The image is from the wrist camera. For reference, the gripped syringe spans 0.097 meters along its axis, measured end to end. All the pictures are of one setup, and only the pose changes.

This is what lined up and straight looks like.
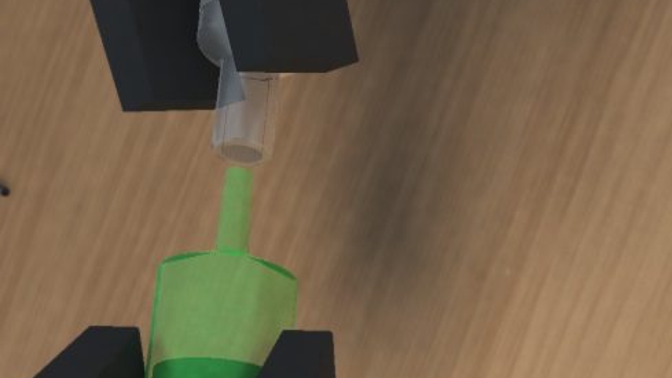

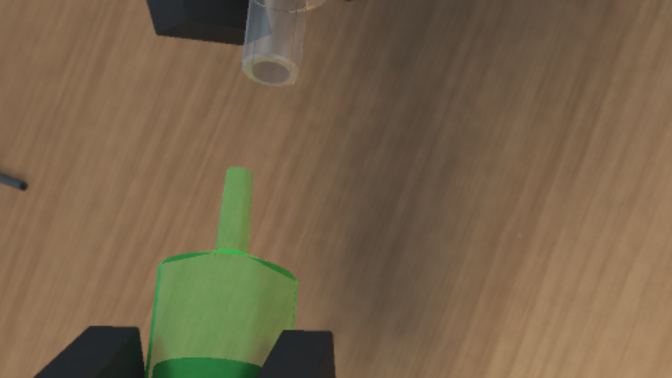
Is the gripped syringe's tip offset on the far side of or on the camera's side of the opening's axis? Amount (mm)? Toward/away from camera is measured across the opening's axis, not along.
0.2 mm to the camera's side
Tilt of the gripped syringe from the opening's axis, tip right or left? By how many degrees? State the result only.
1 degree left
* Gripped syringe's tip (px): [240, 172]
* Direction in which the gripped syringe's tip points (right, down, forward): [0.02, -0.96, 0.28]

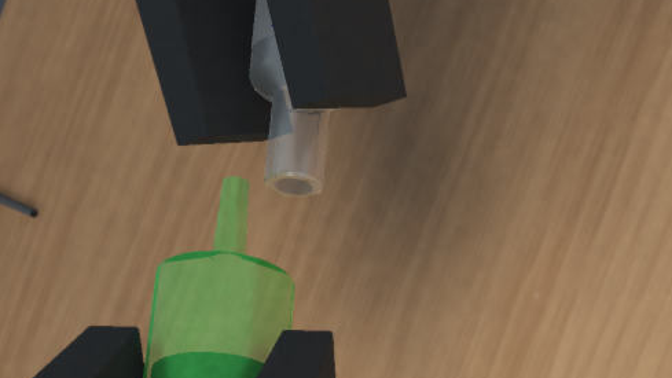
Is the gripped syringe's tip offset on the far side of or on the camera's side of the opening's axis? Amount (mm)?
0.0 mm
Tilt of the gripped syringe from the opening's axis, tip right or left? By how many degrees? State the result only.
1 degree left
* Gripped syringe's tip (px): [236, 182]
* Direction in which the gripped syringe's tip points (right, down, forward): [-0.02, -0.93, 0.37]

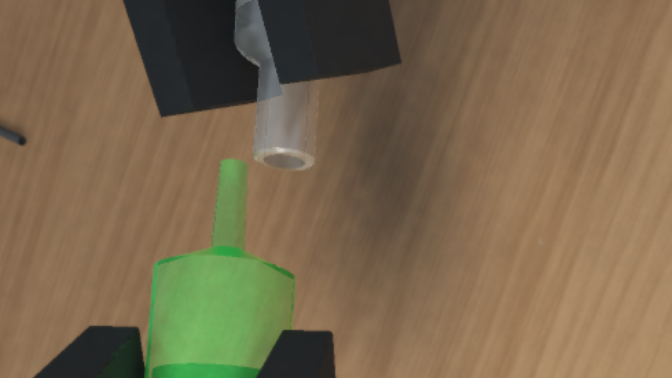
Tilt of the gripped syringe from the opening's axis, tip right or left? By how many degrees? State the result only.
0 degrees
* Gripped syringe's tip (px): [234, 163]
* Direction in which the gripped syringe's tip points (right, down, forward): [0.02, -0.98, 0.18]

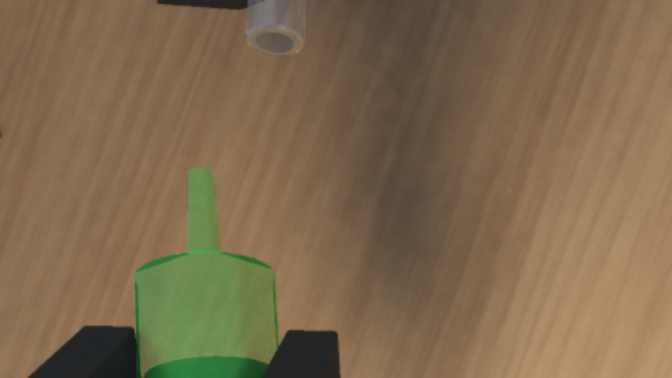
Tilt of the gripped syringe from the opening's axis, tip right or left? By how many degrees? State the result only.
6 degrees left
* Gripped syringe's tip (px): [200, 172]
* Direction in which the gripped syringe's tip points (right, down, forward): [-0.12, -0.96, 0.27]
